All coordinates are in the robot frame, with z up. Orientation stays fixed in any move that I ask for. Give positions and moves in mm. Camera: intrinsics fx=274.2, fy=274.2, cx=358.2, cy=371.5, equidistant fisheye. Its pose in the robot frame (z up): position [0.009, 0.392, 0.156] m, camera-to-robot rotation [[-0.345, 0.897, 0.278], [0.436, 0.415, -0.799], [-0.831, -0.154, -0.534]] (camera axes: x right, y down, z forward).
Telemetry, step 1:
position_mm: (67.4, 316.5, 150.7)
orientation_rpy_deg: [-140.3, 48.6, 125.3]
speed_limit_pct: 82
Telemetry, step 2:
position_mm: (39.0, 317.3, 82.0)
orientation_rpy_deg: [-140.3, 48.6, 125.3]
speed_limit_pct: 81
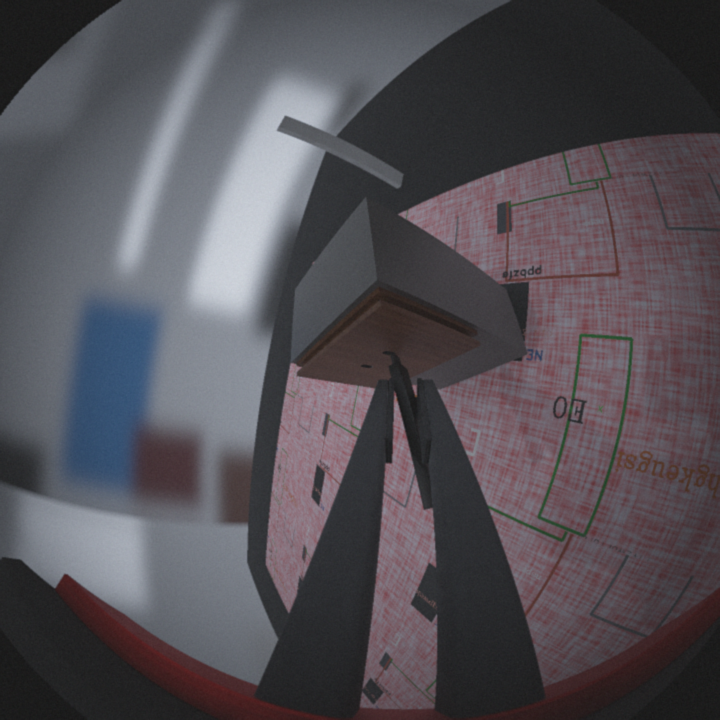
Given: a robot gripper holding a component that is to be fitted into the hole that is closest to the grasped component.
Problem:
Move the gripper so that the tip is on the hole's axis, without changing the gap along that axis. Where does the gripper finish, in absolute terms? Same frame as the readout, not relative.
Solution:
(39.1, 317.2, 85.0)
